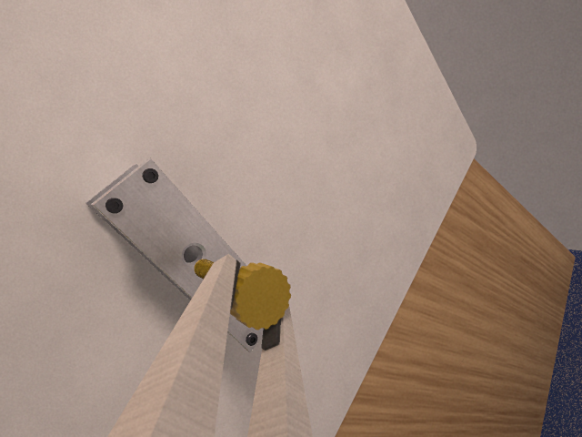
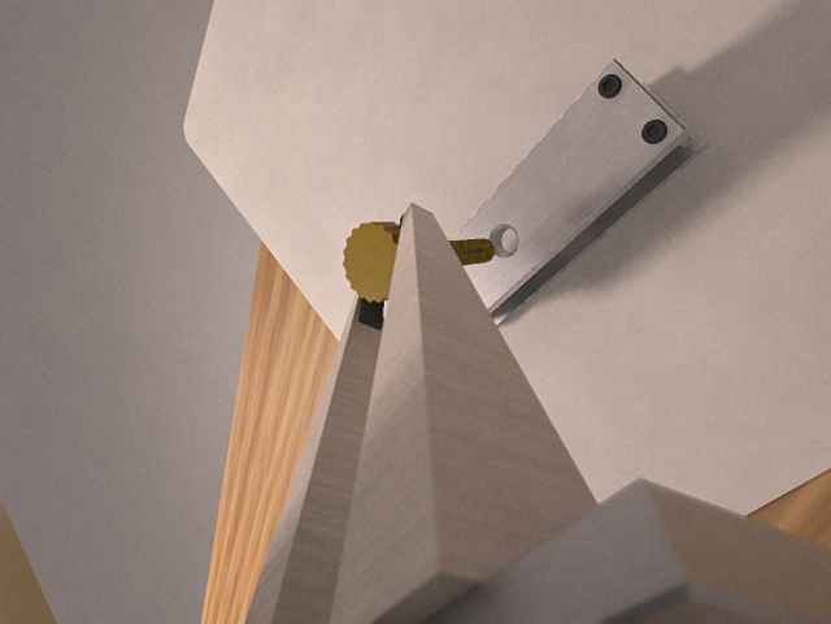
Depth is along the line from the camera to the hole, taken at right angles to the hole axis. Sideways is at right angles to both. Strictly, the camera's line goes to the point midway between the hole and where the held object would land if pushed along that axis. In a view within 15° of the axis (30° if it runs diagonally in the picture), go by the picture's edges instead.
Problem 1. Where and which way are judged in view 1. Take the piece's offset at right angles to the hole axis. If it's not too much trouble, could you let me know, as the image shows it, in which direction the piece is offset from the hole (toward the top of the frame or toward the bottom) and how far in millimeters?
Toward the bottom of the frame, 3.5 mm
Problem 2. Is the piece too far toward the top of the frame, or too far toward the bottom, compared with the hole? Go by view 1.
Too far toward the bottom
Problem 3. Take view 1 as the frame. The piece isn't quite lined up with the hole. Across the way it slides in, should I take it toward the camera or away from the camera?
away
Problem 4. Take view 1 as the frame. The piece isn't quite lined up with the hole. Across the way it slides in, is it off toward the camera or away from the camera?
toward
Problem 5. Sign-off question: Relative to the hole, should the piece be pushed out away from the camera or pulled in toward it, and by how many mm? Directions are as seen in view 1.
Out away from the camera, 0.7 mm
